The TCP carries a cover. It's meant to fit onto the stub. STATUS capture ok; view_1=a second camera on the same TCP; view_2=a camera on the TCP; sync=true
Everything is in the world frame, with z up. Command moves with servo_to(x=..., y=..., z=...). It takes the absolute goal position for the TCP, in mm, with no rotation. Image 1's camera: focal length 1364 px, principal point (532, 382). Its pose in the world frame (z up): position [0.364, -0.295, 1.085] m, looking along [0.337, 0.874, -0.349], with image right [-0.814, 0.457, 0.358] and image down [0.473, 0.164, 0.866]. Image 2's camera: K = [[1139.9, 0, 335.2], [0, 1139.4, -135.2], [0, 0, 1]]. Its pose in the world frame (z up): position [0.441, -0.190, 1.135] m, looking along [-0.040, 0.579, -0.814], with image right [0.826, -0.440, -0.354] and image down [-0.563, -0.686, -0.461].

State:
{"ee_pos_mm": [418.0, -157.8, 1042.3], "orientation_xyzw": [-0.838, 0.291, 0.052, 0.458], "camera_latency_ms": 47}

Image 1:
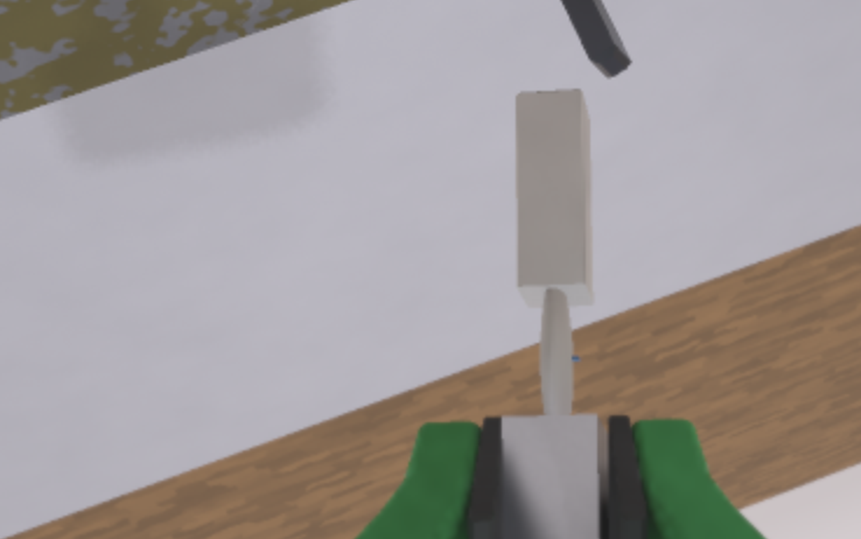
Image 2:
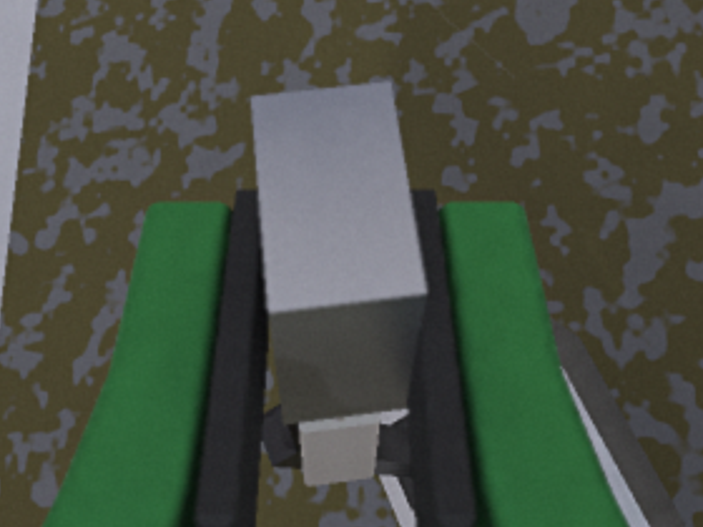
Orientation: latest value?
[-0.838, 0.291, 0.052, 0.458]

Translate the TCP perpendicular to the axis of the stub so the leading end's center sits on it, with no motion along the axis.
servo_to(x=410.5, y=-153.5, z=1042.3)
